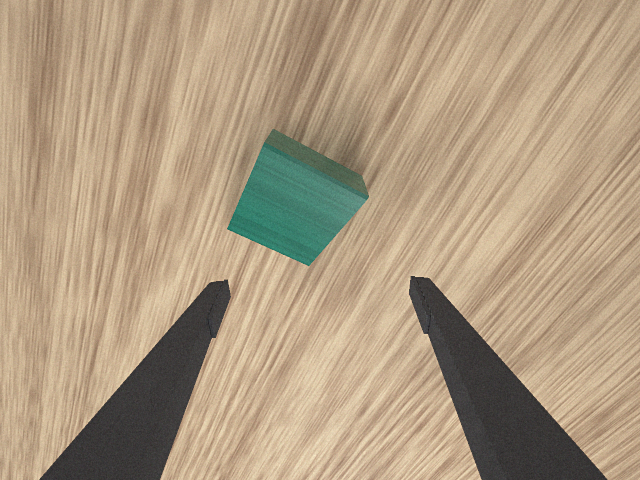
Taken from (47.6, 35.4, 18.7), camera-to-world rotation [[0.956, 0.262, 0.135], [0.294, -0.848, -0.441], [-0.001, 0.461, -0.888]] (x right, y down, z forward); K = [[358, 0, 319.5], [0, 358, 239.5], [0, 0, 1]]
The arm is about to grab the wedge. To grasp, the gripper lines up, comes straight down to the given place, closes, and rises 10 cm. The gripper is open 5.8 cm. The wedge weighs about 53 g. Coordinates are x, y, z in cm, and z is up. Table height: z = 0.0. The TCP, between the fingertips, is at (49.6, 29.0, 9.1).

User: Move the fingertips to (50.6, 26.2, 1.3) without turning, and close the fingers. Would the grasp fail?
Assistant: Yes.
